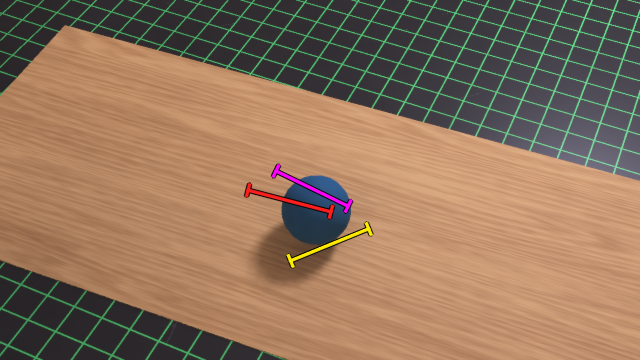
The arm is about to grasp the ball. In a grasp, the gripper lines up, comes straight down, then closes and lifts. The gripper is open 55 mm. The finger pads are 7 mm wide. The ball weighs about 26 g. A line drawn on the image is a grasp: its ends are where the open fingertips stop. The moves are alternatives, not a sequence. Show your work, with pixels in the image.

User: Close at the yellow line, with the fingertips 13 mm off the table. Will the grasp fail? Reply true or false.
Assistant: Open fingertips: [290, 260] and [368, 228]
Way in: clear.
The fingers overlap it by 18 mm from their tips.
They only catch its edge, so the first finger pushes it aside.
Answer: true

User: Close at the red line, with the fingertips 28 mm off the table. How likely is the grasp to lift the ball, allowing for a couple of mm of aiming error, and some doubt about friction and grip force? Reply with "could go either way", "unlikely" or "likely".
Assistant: Open fingertips: [248, 190] and [330, 211]
Way in: a finger hits the ball at [333, 195].
Answer: unlikely
